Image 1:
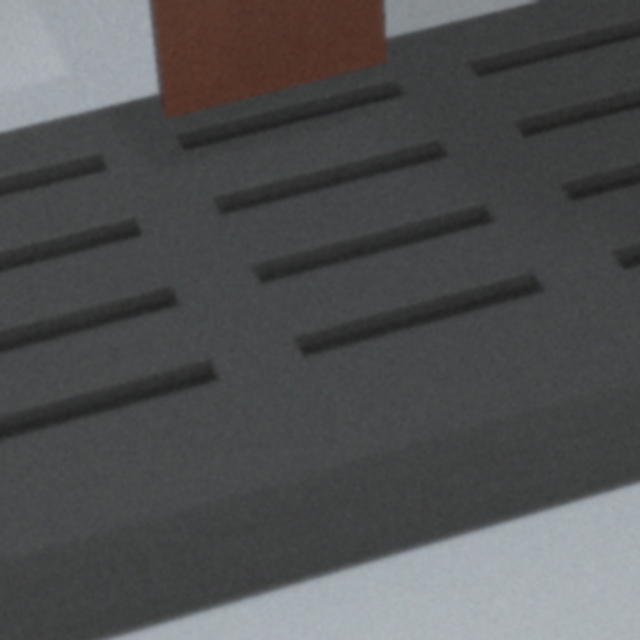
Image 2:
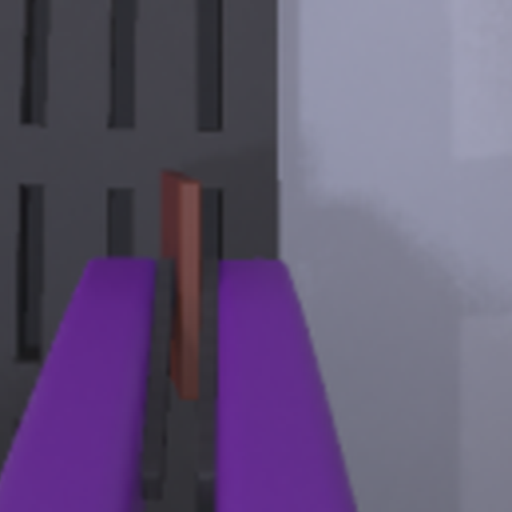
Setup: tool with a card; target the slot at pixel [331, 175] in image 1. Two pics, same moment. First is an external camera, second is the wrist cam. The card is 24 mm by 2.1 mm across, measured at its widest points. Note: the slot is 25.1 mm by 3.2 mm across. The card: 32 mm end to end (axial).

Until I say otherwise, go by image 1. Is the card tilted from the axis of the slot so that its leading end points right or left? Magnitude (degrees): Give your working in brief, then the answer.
Leading end at [274, 86]
10 mm back along its center line: [268, 1]
If it were straight, that would be at [271, 3]
The difference has a component of 2.9 px left
At about 10.05 px/mm, that's 2.9 / 10.05 = 0.3 mm
Its rear end leans asin(0.3 / 10) = 2° that way, so its leading end points right
Final answer: right, 2°

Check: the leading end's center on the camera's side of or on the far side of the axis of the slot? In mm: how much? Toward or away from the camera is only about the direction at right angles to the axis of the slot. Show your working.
Leading end at [274, 86], slot at [331, 175]
Gap along the axis ≈ 8.1 mm
Pushed straight in, it lands at [277, 150]
Its miss has a component of 26.3 px away from the camera
Scale that way ≈ 5.85 px/mm
Offset = 26.3 / 5.85 = 4.5 mm
Final answer: far side, 4.5 mm

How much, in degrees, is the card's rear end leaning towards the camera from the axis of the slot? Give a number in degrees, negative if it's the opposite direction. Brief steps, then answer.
If it were straight, the card would be seen about 55° from end-on
It's seen about 58° from end-on
Its rear end leans 58 - 55 = 3° away from the camera, so its leading end points towards the camera
Final answer: -3
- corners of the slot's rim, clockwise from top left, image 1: [211, 195], [437, 137], [449, 155], [221, 213]
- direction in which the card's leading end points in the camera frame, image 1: [0.07, 0.75, 0.66]
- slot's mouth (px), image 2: [120, 278]
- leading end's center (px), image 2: [168, 260]
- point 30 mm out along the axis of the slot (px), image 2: [113, 311]
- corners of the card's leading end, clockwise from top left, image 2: [160, 170], [176, 170], [176, 349], [159, 349]
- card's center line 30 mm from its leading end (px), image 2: [189, 289]
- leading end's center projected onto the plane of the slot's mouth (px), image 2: [167, 254]
